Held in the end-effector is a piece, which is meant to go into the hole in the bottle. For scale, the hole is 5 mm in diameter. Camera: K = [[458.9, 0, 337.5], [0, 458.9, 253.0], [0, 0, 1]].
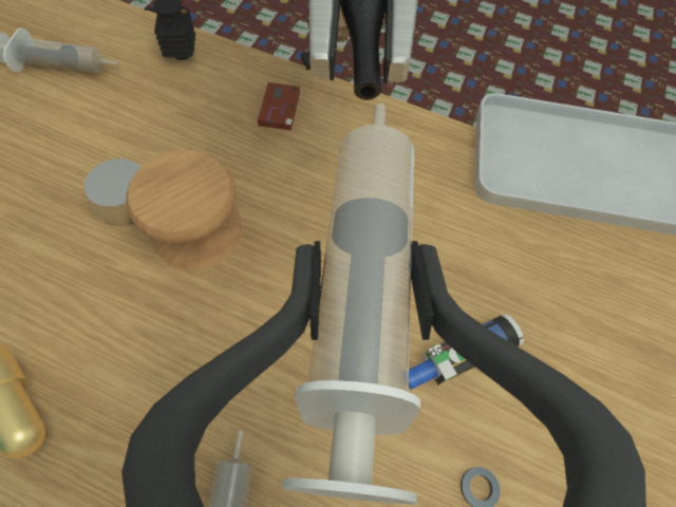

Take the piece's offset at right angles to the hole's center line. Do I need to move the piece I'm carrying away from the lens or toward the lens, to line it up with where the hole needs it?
I need to move it away from the lens.
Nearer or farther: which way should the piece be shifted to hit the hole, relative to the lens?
Farther
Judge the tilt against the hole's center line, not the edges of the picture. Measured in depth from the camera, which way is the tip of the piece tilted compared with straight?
Away from the camera
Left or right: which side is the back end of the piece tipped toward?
Left
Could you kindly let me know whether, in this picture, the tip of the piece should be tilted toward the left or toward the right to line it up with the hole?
The tip should be tilted toward the left.
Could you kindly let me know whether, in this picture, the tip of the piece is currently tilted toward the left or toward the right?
The tip is tilted toward the right.
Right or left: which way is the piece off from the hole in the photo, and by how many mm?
Right, 3.6 mm
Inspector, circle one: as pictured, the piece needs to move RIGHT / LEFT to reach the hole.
Left
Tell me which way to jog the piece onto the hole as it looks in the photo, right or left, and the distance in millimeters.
Left, 3.6 millimeters
